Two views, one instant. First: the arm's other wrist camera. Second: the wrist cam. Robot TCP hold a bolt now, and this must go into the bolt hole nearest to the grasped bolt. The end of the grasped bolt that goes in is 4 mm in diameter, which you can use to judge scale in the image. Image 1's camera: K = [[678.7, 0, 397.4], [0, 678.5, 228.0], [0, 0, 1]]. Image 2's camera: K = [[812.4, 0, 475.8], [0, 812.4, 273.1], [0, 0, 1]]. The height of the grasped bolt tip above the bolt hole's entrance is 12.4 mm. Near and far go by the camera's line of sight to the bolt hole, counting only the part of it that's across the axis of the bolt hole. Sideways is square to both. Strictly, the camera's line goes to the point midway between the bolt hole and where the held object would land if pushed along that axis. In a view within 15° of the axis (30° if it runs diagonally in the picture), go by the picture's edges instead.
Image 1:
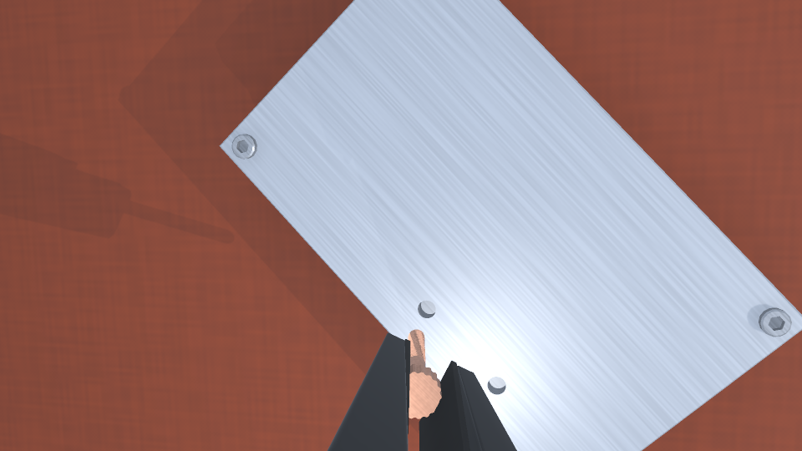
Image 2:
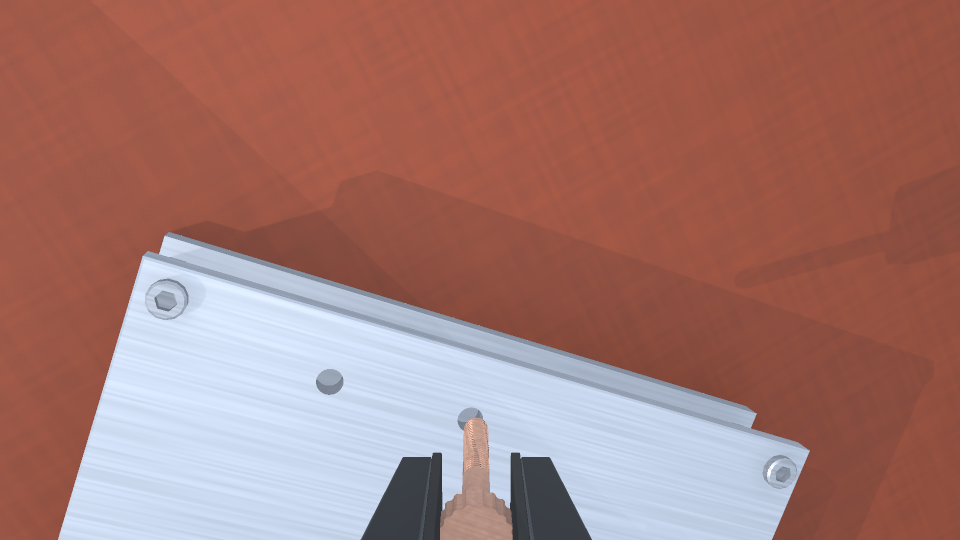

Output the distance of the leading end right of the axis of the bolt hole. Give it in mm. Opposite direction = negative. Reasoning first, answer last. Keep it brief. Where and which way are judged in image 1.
Leading end at [416, 336], bolt hole at [426, 309]
Gap along the axis ≈ 12.4 mm
Pushed straight in, it lands at [425, 324]
Its miss has a component of 1.2 px left
Scale that way ≈ 3.85 px/mm
Offset = 1.2 / 3.85 = 0.3 mm
Answer: -0.3
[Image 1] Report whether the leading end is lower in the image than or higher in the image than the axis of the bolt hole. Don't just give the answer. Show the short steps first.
Leading end at [416, 336], bolt hole at [426, 309]
Gap along the axis ≈ 12.4 mm
Pushed straight in, it lands at [425, 324]
Its miss has a component of 14.7 px down in the image
Scale that way ≈ 3.82 px/mm
Offset = 14.7 / 3.82 = 3.8 mm
Answer: Lower
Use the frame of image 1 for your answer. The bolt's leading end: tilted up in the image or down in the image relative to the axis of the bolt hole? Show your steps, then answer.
Leading end at [416, 336]
30 mm back along its center line: [416, 388]
If it were straight, that would be at [387, 377]
The difference has a component of 9.6 px down in the image
At about 4.95 px/mm, that's 9.6 / 4.95 = 1.9 mm
Its rear end leans asin(1.9 / 30) = 4° that way, so its leading end points up in the image
Answer: Up
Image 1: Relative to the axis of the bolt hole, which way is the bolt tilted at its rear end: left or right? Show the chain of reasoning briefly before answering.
Leading end at [416, 336]
30 mm back along its center line: [416, 388]
If it were straight, that would be at [387, 377]
The difference has a component of 28.0 px right
At about 5.02 px/mm, that's 28.0 / 5.02 = 5.6 mm
Its rear end leans asin(5.6 / 30) = 11° that way, so its leading end points left
Answer: Right
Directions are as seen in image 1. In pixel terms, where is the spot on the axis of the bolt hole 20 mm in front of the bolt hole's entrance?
[411, 329]
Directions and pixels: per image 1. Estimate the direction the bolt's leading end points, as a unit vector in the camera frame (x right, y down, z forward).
[0.03, -0.18, 0.98]
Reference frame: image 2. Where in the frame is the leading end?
[476, 428]
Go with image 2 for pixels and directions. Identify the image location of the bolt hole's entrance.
[470, 419]
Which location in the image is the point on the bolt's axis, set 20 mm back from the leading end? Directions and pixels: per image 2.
[476, 487]
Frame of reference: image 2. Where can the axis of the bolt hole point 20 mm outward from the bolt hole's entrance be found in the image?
[494, 467]
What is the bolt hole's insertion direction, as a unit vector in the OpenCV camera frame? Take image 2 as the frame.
[-0.20, -0.20, 0.96]
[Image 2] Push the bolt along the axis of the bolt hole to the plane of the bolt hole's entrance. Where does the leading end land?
[462, 401]
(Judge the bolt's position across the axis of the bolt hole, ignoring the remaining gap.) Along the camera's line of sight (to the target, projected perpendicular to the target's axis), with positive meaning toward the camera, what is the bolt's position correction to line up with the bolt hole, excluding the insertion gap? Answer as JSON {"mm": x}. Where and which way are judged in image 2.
{"mm": -3.9}
